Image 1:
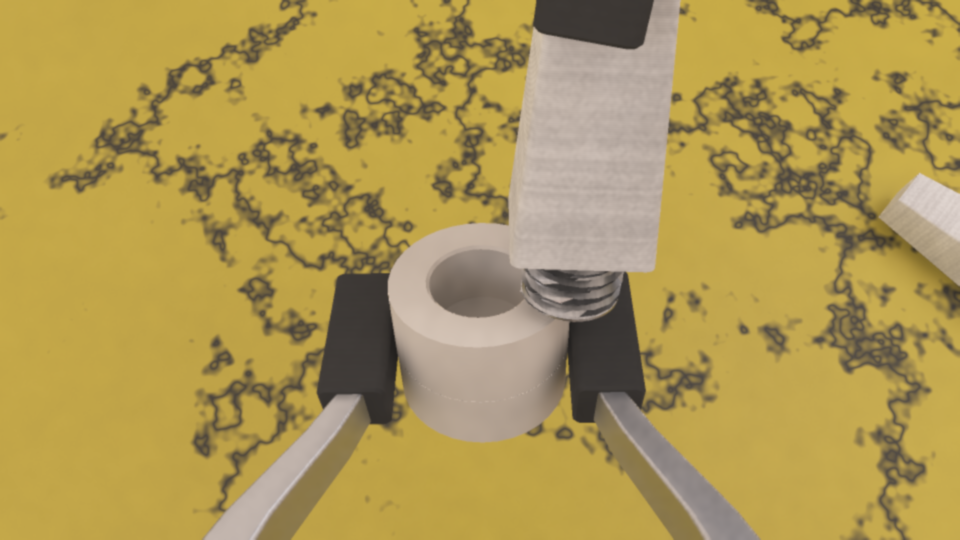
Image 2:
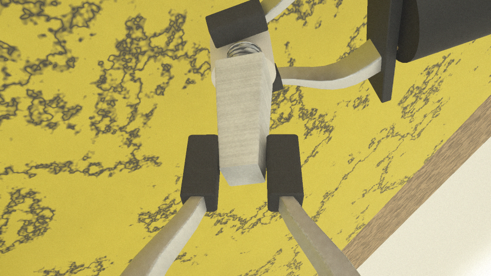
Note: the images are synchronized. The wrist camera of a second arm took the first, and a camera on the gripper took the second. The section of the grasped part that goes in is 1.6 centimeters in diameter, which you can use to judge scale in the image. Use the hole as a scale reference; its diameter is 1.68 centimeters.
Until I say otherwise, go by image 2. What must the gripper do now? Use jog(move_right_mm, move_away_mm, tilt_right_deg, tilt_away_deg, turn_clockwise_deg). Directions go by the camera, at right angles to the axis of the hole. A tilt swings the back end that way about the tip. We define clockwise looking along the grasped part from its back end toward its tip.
jog(-1.5, 14.9, 5, 2, 0)
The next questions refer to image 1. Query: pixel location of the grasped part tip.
(569, 291)
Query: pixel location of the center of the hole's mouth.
(479, 279)
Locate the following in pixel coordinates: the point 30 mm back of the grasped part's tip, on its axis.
(590, 118)
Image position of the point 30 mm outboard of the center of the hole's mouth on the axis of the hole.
(472, 118)
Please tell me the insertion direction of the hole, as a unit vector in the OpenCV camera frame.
[0.03, 0.75, 0.66]
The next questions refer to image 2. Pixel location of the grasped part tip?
(244, 54)
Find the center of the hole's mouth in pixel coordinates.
(243, 76)
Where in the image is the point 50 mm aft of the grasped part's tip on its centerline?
(243, 150)
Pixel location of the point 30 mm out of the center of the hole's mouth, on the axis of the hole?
(249, 129)
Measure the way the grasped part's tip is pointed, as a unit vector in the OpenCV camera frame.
[0.01, -0.82, 0.58]
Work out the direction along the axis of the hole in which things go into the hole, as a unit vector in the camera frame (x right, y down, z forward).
[-0.08, -0.83, 0.55]
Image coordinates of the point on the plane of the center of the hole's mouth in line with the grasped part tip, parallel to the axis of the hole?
(244, 53)
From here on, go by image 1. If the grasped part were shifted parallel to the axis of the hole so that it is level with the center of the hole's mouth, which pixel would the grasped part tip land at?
(569, 295)
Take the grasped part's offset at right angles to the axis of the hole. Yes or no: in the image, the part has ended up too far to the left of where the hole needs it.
No
